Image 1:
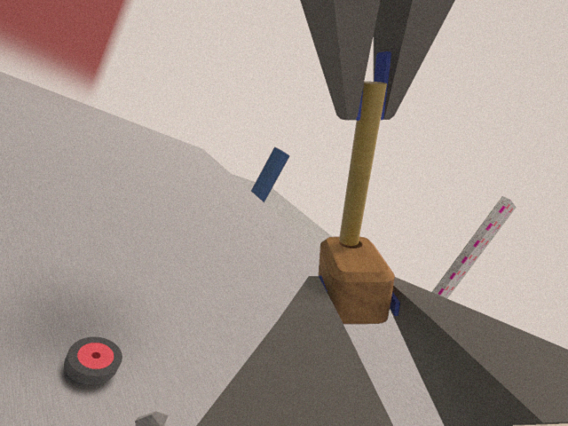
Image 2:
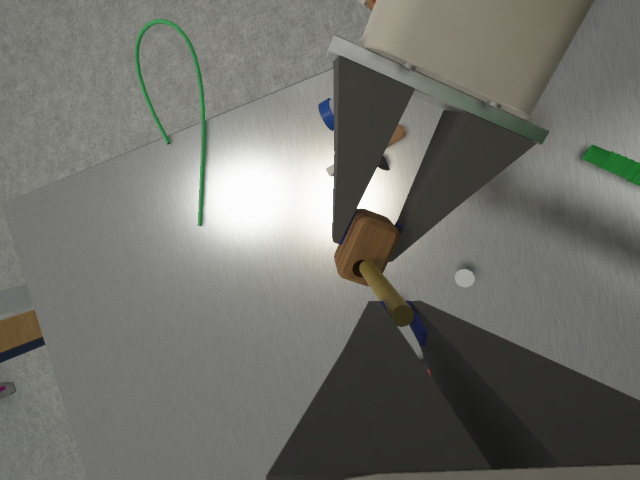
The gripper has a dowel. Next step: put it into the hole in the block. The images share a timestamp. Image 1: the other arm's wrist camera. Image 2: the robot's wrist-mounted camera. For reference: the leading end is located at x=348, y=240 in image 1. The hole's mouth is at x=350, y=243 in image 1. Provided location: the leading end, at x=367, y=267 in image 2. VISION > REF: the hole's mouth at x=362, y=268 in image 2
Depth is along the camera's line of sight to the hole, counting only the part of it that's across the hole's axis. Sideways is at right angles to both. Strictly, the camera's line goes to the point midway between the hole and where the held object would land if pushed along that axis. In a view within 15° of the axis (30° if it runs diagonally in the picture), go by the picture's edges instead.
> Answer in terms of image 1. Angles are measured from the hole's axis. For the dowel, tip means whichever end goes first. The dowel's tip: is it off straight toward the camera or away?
Away, by 6°.
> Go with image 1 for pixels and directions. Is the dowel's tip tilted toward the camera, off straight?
No.
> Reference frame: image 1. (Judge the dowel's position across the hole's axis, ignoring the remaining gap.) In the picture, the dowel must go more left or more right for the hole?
More right
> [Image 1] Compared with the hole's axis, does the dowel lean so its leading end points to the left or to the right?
left
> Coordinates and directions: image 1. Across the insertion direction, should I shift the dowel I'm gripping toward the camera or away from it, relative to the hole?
I should shift it away from the camera.
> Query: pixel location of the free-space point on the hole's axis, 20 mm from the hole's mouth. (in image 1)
x=356, y=188
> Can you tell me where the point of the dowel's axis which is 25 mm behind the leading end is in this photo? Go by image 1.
x=359, y=171
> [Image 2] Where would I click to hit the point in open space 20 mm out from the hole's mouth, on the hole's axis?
x=370, y=289
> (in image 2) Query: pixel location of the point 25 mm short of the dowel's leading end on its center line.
x=381, y=287
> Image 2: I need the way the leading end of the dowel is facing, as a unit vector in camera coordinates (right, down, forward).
[-0.08, -0.20, 0.98]
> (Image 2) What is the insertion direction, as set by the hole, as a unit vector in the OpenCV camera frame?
[-0.06, -0.31, 0.95]
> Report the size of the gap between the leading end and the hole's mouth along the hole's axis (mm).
2
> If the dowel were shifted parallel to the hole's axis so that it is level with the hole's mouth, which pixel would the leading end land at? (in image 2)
x=366, y=266
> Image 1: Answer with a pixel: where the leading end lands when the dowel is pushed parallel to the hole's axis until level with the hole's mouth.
x=348, y=245
